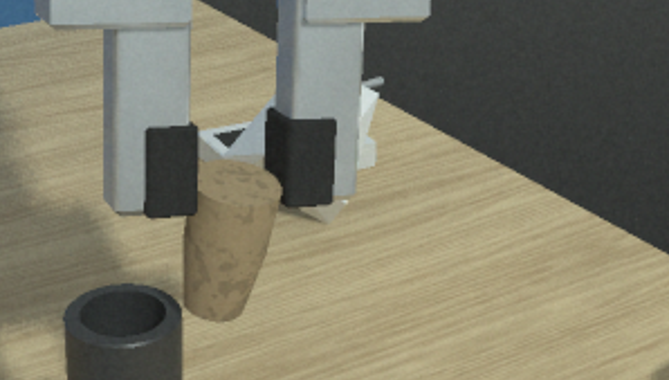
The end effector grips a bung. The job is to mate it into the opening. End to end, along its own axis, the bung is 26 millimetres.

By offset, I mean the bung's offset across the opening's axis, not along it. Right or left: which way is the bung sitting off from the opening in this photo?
right
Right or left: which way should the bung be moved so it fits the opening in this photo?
left
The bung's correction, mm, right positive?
-17 mm
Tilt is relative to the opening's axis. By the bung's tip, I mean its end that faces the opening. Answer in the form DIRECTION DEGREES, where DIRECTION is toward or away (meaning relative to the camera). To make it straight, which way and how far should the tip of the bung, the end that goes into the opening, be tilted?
toward 4
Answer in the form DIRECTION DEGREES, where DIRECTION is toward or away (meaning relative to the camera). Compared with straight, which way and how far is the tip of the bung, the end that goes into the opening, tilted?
away 4
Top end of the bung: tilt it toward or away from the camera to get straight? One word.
away
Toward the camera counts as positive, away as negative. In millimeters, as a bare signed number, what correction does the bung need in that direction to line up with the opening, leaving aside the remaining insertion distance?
-2
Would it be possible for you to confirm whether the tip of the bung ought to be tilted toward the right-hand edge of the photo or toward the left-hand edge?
It ought to be tilted toward the right-hand edge.
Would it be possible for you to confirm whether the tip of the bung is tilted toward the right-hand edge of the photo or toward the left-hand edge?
It is tilted toward the left-hand edge.
